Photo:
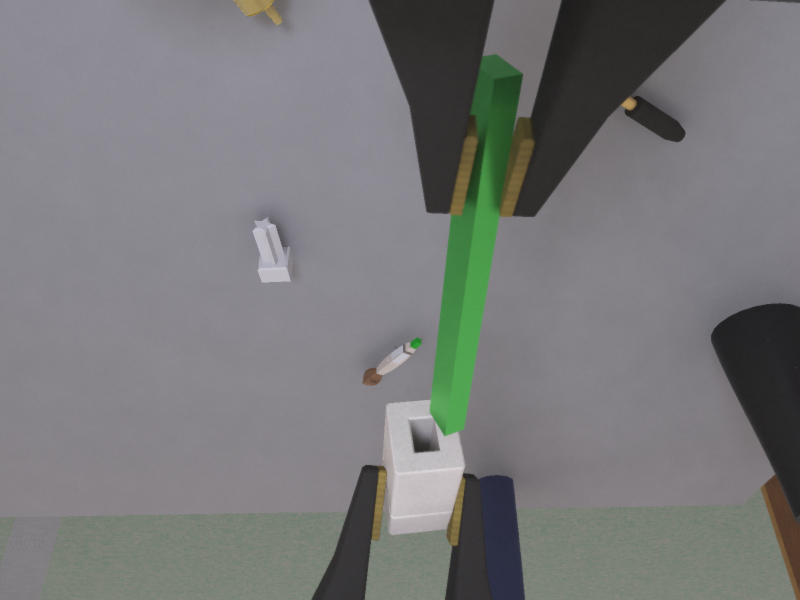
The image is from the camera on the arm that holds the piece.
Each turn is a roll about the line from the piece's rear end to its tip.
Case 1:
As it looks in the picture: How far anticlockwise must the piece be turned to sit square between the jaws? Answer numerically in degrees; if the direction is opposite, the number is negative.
-24.2

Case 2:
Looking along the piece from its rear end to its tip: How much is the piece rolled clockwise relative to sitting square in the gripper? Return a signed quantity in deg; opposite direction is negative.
-24.2

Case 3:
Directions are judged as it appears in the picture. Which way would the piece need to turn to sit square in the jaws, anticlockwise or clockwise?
clockwise
